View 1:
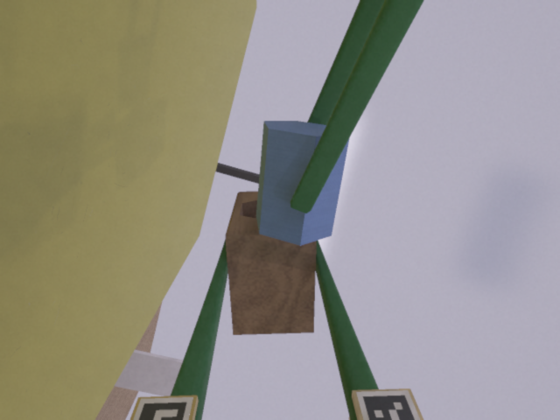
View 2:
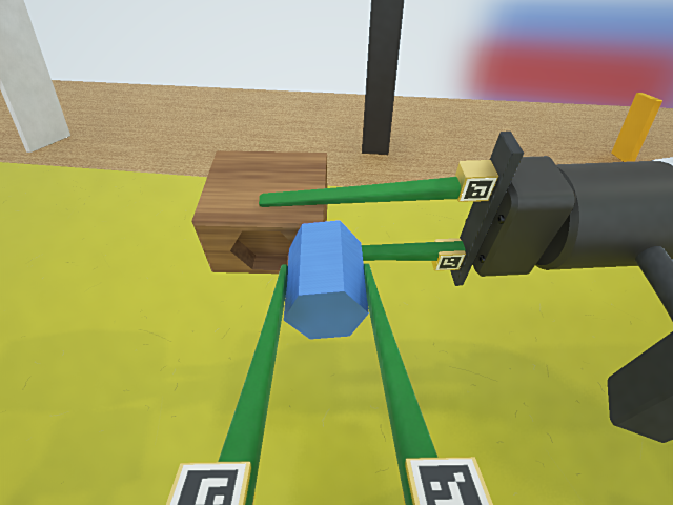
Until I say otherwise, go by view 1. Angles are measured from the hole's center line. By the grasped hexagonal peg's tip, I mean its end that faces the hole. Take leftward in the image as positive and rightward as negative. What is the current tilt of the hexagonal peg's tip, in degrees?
7°
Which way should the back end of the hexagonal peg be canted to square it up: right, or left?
It should be canted left.
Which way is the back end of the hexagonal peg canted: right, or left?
It's canted right.
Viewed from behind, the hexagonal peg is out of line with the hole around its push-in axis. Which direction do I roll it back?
Clockwise
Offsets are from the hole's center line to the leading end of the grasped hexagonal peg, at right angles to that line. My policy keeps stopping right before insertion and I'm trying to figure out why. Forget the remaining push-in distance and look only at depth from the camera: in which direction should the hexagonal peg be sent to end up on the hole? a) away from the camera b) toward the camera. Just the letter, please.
a
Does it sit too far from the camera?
No.
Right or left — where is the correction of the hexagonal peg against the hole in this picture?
Left
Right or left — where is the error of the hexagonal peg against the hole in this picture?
Right
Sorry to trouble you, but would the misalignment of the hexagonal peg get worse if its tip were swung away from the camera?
Yes
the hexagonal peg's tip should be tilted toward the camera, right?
yes
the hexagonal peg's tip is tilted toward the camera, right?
no
